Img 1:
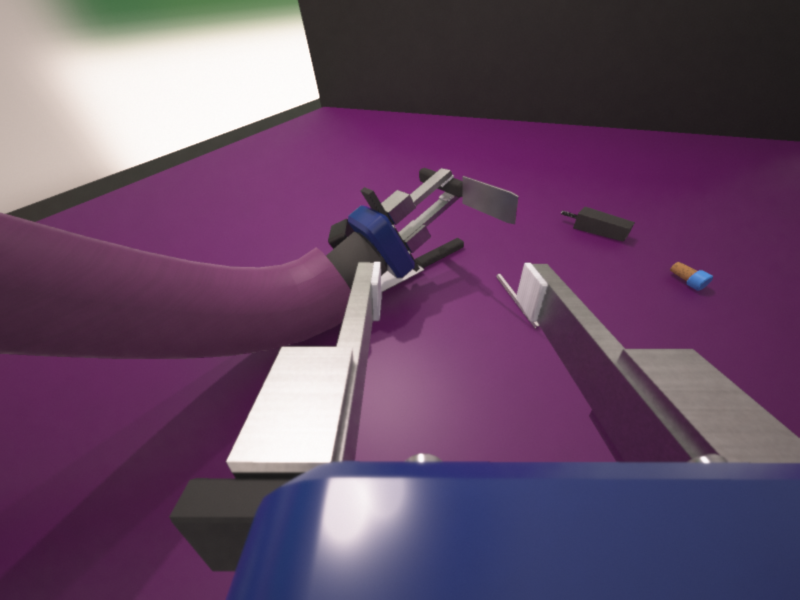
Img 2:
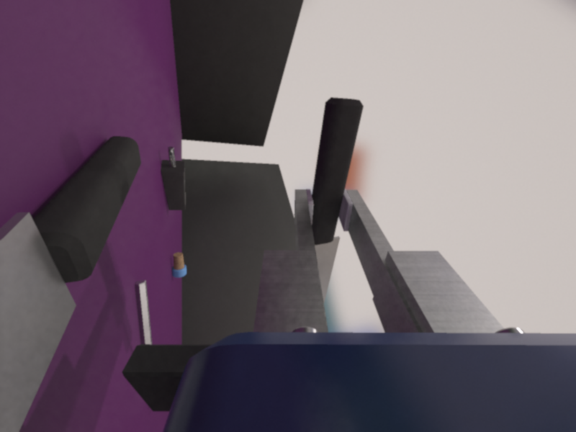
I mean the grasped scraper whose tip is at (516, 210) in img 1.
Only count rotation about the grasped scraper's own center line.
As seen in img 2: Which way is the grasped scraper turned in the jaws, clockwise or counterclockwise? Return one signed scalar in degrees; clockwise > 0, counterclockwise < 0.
-20
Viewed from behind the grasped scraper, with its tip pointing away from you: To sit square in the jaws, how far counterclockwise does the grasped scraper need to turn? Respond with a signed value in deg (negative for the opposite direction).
-20
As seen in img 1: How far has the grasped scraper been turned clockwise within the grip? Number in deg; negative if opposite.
20
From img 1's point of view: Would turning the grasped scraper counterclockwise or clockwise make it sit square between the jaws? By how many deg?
Counterclockwise, 20°
